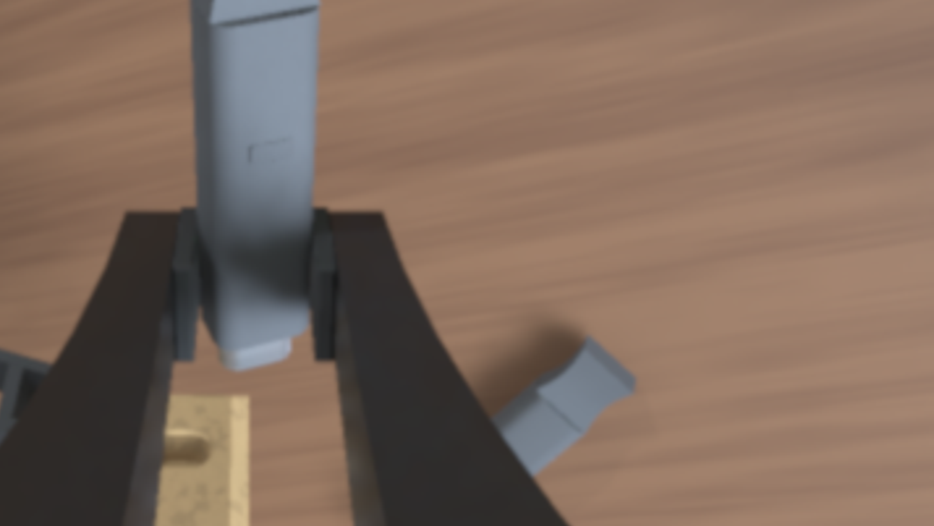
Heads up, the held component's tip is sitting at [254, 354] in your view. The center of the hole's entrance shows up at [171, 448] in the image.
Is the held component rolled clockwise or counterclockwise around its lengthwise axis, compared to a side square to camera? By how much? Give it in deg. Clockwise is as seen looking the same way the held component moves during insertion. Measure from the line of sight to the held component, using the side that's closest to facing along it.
20.8° counterclockwise
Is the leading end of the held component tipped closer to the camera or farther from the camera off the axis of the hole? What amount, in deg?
2.6° closer
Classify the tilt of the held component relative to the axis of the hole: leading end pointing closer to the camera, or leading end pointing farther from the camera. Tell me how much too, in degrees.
2.6° closer
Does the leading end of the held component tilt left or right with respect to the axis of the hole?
Right
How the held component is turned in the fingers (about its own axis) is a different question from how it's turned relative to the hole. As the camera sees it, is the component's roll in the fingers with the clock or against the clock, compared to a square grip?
against the clock
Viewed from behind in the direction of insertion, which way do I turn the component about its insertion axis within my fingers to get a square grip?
Clockwise
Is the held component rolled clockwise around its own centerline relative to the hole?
No
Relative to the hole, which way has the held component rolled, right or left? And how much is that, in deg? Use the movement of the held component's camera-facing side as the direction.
20.8° right
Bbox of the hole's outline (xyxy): [132, 432, 210, 465]
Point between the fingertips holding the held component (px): [254, 249]
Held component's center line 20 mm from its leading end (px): [254, 230]
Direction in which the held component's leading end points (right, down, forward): [0.00, 0.79, 0.62]
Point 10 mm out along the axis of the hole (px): [171, 398]
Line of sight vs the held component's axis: 47.6°
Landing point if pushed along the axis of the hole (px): [249, 452]
